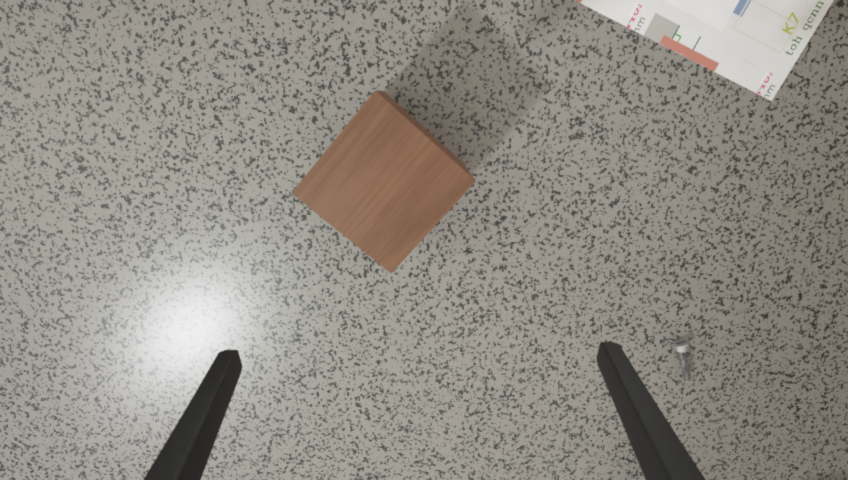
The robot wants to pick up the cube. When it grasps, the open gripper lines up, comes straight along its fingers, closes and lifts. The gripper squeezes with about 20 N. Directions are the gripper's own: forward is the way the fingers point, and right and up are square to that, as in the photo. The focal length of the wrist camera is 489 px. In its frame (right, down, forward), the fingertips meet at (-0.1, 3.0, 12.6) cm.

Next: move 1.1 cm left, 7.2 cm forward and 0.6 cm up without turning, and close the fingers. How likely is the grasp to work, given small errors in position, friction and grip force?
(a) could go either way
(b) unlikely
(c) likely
b

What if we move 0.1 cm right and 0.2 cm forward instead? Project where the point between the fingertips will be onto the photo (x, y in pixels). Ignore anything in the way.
(423, 348)

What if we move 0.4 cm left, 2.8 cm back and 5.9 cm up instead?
(387, 198)

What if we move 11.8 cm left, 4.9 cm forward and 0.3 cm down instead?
(75, 264)

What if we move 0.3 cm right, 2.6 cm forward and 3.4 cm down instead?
(428, 370)

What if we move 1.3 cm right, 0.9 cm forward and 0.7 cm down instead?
(464, 348)

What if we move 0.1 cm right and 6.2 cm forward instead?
(420, 231)

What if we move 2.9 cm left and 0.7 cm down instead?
(311, 377)
